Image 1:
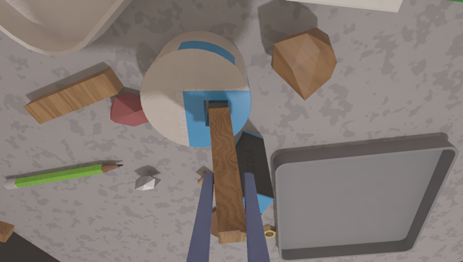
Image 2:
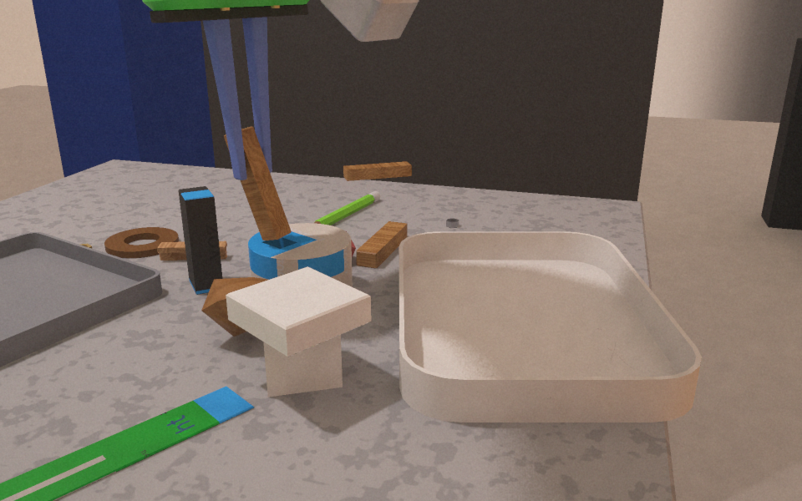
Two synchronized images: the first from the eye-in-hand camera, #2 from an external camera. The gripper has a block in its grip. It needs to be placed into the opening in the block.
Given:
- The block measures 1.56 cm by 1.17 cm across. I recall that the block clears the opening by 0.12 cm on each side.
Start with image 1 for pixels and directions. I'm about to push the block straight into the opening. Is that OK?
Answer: No. Swing the block's tail end 8° left and 17° closer to the camera, pivoting on its tip. Shift the block 1.7 mm left. Then slide it straight in.
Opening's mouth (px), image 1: [216, 113]
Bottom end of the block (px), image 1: [219, 116]
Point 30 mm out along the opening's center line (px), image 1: [213, 144]
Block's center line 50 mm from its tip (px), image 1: [228, 196]
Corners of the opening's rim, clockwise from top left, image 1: [203, 100], [227, 100], [228, 126], [205, 126]
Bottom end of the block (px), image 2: [277, 236]
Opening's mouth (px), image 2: [279, 242]
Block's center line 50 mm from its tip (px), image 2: [248, 160]
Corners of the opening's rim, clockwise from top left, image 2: [261, 242], [278, 236], [297, 242], [280, 248]
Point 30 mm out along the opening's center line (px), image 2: [276, 196]
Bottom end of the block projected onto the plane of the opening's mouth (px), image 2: [277, 243]
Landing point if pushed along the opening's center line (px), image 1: [219, 112]
